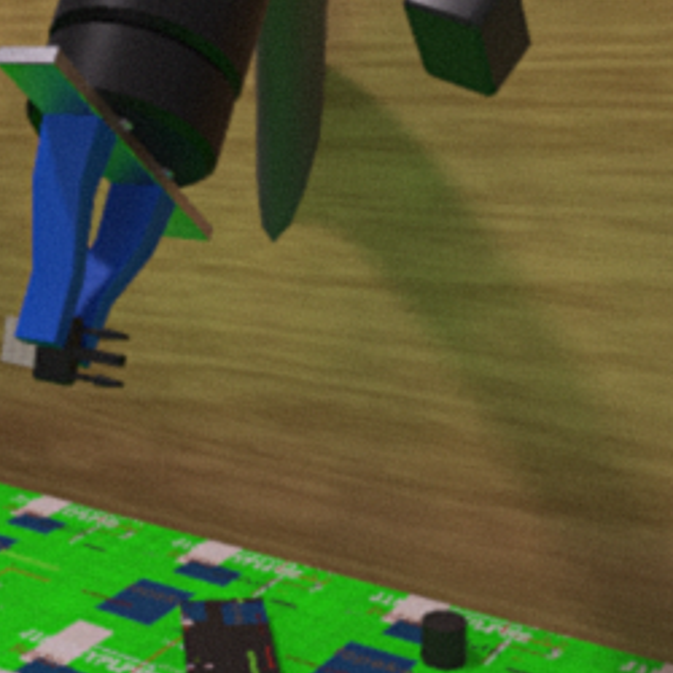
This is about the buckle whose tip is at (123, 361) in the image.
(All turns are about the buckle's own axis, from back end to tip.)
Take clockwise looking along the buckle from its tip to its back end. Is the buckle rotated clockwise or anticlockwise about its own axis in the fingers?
Anticlockwise
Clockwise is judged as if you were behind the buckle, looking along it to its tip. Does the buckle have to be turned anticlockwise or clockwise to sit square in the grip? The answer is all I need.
Anticlockwise
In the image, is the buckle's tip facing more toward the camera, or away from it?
Toward
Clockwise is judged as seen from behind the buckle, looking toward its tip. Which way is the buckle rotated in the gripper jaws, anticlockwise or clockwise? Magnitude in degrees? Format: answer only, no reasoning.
Clockwise, 22°
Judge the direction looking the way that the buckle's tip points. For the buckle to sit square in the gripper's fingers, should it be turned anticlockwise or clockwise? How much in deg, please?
Anticlockwise, 22°
